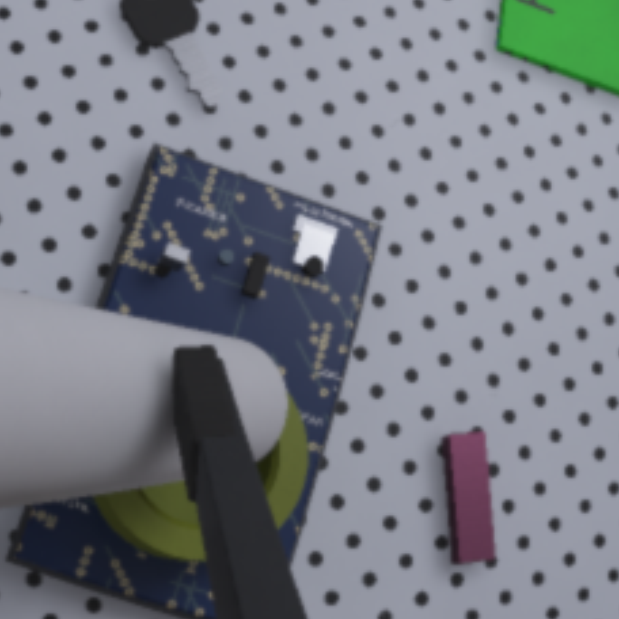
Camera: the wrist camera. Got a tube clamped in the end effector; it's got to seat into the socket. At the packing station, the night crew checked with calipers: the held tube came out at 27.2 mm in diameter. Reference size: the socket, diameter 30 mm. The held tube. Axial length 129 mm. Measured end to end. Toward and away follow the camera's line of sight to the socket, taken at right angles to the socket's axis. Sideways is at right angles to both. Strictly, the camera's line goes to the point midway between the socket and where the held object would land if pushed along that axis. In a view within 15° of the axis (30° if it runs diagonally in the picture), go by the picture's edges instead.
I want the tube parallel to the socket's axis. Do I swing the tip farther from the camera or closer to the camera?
Closer
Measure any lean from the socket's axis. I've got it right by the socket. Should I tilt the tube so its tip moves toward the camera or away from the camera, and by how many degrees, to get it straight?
Tip toward the camera, 32°
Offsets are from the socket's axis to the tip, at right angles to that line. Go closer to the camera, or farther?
Closer.
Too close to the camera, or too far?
Too far.
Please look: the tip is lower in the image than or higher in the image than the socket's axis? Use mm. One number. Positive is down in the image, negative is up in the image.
-7.5
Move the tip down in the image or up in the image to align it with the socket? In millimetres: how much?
Down, 7.5 mm
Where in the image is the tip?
(220, 404)
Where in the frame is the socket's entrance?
(204, 452)
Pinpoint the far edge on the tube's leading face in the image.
(278, 369)
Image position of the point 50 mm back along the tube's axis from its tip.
(124, 402)
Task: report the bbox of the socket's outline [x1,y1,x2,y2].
[133, 382, 273, 523]
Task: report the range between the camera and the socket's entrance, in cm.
23.2 cm
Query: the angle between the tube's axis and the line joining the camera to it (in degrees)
17 degrees
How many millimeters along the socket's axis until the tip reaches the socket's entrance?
Hard to tell when looking along the axis: roughly 9 to 33 mm. A side view would settle it.
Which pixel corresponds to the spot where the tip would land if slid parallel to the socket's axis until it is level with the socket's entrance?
(205, 413)
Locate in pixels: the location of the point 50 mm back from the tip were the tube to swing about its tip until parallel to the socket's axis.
(300, 358)
